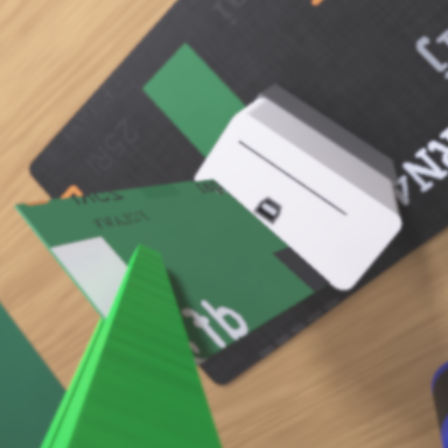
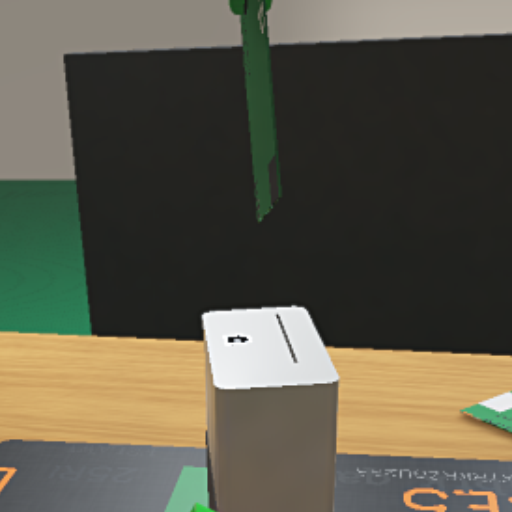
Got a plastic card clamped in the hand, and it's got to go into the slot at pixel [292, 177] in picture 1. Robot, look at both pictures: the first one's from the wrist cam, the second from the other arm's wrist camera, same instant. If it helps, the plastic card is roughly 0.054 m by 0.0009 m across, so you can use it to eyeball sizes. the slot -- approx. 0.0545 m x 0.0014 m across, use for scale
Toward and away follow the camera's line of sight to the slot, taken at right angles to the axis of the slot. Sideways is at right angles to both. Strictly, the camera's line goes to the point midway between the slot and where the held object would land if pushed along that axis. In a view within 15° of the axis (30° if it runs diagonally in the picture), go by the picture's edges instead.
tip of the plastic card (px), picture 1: (267, 227)
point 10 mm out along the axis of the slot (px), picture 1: (289, 184)
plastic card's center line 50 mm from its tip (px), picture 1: (179, 254)
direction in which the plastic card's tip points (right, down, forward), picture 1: [0.59, 0.01, 0.81]
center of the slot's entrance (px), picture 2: (285, 336)
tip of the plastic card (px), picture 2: (268, 211)
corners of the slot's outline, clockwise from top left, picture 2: (275, 314), (278, 314), (298, 362), (294, 362)
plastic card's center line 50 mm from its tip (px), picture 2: (255, 58)
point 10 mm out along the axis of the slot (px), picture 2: (286, 310)
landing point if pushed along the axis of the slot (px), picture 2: (269, 338)
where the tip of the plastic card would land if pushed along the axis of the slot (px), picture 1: (284, 189)
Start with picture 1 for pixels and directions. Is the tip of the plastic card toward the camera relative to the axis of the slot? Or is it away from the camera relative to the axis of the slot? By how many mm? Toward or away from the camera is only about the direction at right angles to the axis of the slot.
away, 6.2 mm
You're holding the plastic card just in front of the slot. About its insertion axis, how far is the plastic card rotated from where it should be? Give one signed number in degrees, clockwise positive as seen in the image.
-2°
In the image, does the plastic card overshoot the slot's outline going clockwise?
No.
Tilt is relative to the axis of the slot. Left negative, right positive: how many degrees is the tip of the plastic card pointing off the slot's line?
21°
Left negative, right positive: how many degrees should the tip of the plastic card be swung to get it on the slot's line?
-21°
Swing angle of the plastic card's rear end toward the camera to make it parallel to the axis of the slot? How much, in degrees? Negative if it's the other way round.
-1
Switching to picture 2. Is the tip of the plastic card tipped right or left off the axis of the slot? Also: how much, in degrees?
right, 5°
